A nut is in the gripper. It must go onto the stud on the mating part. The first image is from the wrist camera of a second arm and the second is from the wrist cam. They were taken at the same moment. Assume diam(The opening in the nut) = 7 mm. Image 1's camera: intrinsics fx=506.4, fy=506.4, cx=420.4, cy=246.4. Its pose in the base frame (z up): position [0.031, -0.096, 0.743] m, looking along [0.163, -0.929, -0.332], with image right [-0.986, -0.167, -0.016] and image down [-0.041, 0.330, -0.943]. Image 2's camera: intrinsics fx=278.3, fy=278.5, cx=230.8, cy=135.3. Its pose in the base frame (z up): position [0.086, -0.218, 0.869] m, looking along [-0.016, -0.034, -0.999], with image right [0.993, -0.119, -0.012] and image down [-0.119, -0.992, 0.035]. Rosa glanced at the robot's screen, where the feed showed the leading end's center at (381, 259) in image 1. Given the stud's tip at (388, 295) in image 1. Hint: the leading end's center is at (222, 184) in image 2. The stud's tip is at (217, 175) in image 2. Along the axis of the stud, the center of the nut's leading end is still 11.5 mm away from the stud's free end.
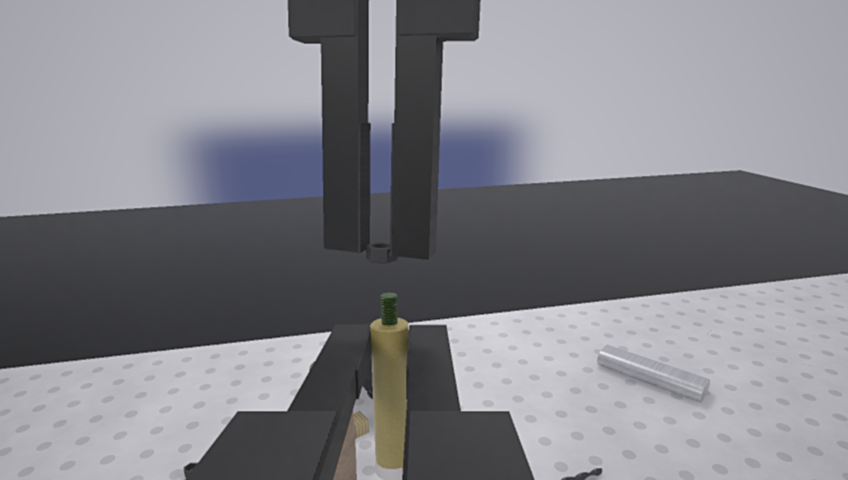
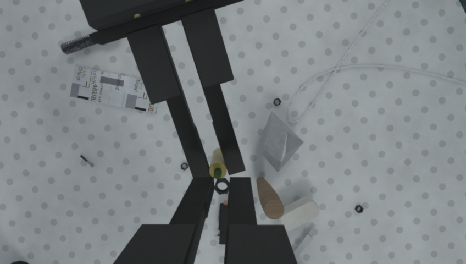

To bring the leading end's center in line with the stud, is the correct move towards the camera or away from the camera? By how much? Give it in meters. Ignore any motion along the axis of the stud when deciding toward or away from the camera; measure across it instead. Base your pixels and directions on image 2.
towards, 0.0032 m

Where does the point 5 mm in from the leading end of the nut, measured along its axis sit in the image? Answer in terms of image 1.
(381, 246)

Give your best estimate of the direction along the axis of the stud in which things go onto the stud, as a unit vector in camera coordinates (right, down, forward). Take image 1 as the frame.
[0.01, 0.98, 0.22]

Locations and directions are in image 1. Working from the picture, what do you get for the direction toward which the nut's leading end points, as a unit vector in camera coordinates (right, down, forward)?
[-0.03, 0.97, 0.23]

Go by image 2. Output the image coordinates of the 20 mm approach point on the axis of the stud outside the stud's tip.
(216, 183)

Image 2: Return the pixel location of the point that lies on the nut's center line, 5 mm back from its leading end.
(222, 187)

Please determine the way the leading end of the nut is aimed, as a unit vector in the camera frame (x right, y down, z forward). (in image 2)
[0.02, -0.15, 0.99]

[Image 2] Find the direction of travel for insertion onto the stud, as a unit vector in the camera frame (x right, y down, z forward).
[-0.02, -0.15, 0.99]

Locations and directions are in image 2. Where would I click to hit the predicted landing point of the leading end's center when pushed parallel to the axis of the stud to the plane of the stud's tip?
(222, 179)

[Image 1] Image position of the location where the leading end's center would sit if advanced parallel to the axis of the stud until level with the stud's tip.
(382, 291)
